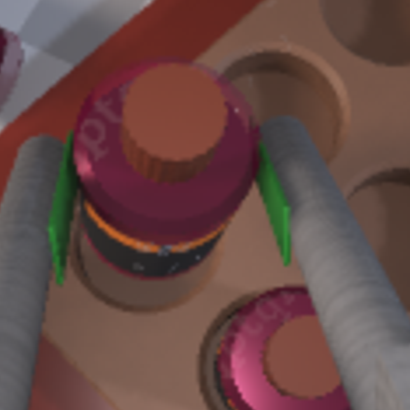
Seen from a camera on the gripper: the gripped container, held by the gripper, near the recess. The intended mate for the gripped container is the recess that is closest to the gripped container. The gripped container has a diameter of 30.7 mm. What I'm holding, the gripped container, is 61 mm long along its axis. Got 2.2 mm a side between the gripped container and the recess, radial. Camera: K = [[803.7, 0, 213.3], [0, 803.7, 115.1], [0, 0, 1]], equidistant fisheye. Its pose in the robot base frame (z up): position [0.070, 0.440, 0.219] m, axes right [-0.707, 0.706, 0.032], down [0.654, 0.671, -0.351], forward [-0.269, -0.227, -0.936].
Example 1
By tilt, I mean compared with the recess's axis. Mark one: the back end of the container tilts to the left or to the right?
right
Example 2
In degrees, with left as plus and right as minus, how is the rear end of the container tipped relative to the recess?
-6°
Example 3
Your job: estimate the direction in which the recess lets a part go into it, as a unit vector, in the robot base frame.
[0.00, 0.00, -1.00]
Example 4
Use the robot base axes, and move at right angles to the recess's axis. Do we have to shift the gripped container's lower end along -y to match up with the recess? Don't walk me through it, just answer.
yes
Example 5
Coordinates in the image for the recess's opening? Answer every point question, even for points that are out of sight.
[144, 233]
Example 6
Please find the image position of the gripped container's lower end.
[151, 212]
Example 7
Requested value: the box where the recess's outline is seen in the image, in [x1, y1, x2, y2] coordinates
[73, 164, 216, 305]
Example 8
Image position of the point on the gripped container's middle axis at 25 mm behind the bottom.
[159, 180]
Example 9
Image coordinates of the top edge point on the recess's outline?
[146, 164]
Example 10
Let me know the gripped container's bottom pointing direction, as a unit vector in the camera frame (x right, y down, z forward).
[-0.13, 0.36, 0.93]
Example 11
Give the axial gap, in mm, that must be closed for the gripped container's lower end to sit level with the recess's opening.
Can't tell exactly from nearly end-on: roughly 15 to 36 mm. A look from the side would help.
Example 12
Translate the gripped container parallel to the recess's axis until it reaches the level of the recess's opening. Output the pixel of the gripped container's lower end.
[155, 233]
